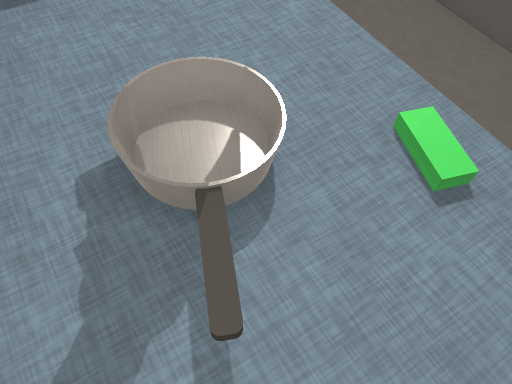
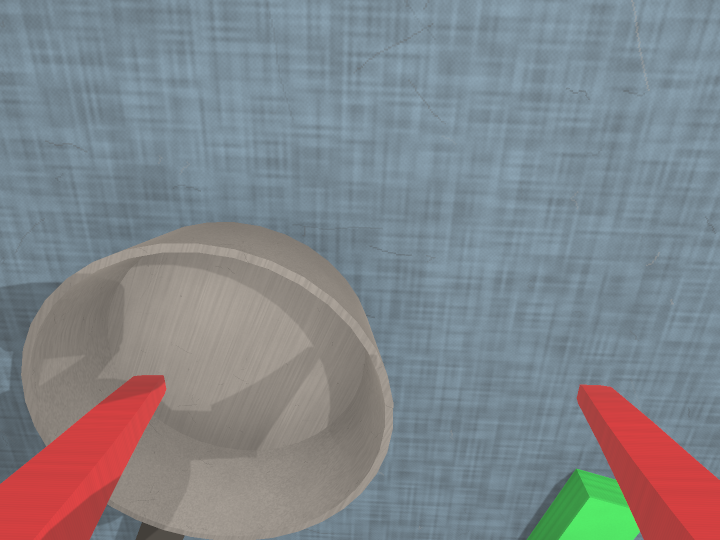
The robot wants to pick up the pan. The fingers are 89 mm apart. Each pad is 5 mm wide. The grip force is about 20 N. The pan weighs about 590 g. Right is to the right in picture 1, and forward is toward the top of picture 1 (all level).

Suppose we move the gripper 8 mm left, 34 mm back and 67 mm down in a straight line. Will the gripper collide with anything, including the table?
No
